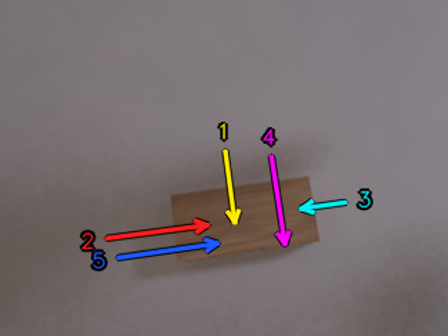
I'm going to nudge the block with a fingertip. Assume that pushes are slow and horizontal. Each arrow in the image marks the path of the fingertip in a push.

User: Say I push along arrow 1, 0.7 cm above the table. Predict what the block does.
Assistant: It slides, and turns counterclockwise by about 20° (seen from above).
